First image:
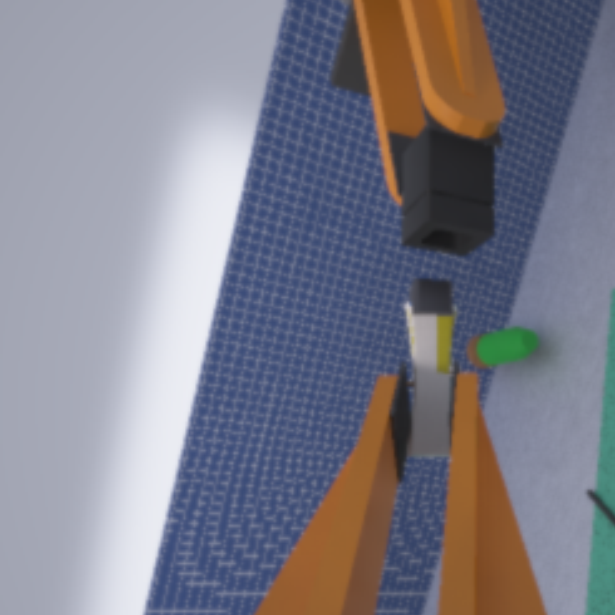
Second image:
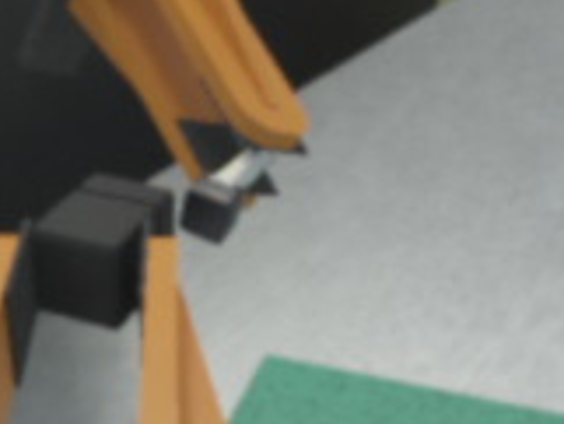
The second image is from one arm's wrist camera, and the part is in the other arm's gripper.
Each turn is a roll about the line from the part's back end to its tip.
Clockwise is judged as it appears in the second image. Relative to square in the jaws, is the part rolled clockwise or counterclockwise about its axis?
Counterclockwise

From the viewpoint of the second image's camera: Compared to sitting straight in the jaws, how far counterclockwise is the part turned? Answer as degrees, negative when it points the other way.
15

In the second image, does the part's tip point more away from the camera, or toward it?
Toward

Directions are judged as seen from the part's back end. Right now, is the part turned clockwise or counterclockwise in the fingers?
Clockwise
